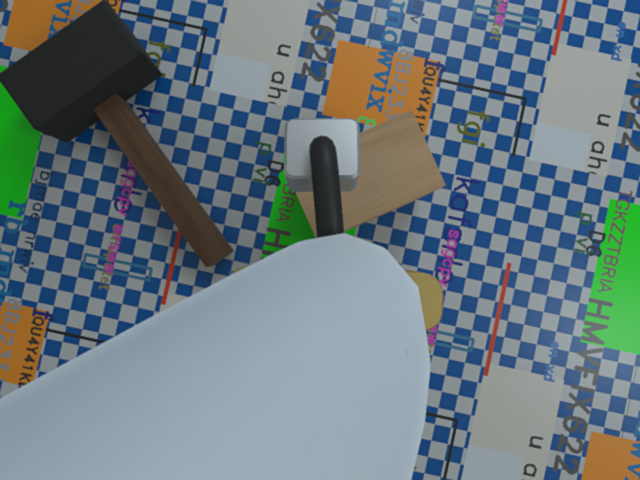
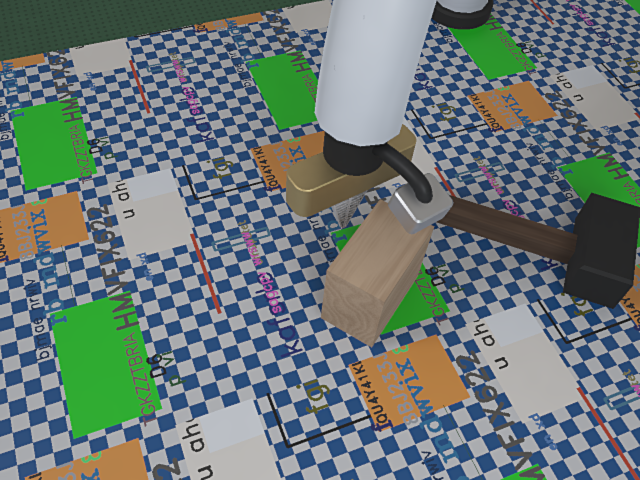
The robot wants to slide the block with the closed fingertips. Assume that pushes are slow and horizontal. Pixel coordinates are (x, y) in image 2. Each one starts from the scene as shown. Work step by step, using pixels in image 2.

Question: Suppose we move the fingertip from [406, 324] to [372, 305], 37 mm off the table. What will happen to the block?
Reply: Center of mass: [375, 273]
Looking along the push, its line passes 29 mm left of the center of mass.
Pushing on the left turns it clockwise.
Answer: It slides, and turns clockwise by about 20° (seen from above).

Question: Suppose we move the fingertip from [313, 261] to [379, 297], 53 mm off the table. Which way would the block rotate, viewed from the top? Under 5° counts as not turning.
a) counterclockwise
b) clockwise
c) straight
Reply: Center of mass: [375, 273]
Looking along the push, its line passes 28 mm right of the center of mass.
Pushing on the right turns it counterclockwise.
Answer: a
